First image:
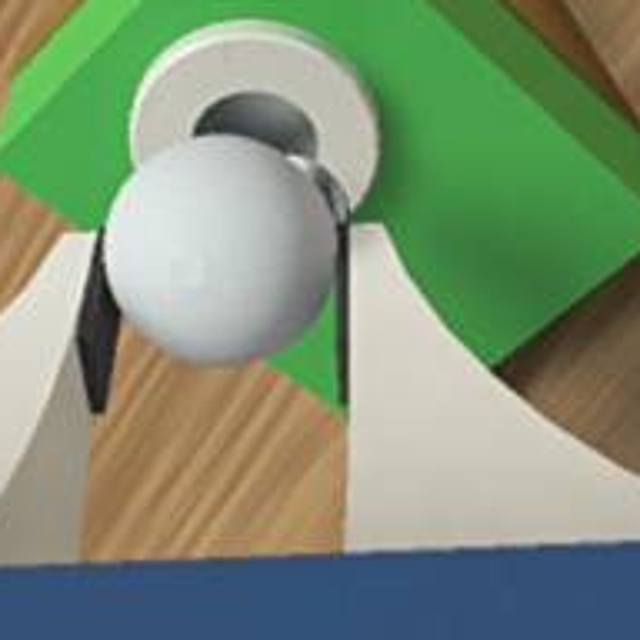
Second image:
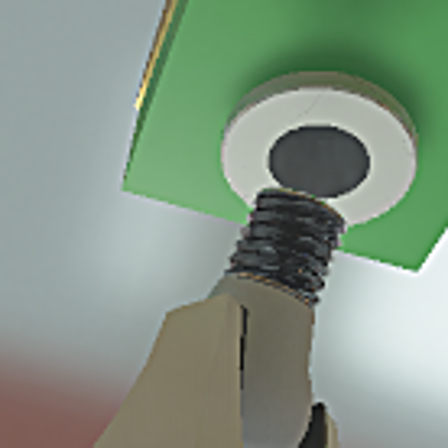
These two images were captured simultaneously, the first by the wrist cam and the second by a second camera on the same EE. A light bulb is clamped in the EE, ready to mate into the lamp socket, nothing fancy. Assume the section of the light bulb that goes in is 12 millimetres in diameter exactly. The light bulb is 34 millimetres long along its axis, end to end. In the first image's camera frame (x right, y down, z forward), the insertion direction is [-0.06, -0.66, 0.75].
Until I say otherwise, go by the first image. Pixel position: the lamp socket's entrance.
(255, 148)

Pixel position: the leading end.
(294, 215)

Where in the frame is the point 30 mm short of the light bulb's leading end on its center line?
(202, 261)

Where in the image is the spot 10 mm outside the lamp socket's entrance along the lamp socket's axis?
(251, 201)

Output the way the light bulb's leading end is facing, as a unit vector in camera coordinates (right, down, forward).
[0.14, -0.25, 0.96]

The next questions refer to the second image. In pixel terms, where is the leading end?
(302, 209)

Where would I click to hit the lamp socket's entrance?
(319, 163)

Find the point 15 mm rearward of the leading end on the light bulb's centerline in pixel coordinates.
(257, 322)

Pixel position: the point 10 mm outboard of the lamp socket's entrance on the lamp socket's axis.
(316, 218)

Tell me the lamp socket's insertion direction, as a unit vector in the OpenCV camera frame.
[-0.01, -0.76, 0.64]

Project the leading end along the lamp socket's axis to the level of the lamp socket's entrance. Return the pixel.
(306, 140)

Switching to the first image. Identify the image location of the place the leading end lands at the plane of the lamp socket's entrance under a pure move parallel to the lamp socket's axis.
(296, 149)

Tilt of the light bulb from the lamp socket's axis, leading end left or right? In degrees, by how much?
Right, 14 degrees

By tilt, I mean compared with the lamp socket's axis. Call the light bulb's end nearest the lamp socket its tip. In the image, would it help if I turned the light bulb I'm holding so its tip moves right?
No

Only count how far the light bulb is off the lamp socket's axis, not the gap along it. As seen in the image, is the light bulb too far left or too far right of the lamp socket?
Too far right

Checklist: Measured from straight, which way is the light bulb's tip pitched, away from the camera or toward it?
The tip is pitched 25° away from the camera.

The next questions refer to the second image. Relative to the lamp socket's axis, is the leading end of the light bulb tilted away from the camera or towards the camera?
Towards

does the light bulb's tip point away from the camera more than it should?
no
